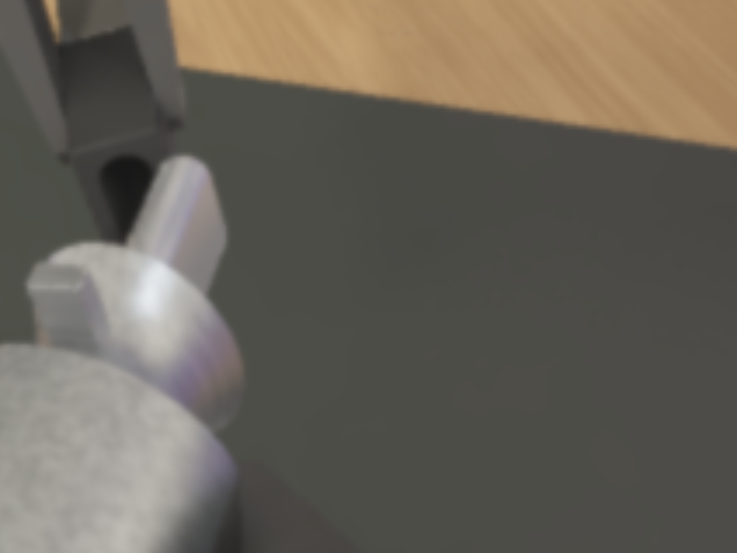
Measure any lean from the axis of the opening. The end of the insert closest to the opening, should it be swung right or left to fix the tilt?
It should be swung left.
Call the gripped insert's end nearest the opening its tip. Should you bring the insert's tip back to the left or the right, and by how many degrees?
The left, 25°
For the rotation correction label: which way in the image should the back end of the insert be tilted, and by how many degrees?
Right, 25°
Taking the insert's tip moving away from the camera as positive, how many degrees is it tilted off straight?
-2°
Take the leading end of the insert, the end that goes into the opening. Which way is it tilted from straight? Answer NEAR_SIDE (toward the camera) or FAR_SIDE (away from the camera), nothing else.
NEAR_SIDE
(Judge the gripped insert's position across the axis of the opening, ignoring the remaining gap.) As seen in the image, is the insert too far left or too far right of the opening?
Too far right
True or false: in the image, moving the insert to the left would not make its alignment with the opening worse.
True
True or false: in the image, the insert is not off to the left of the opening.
True
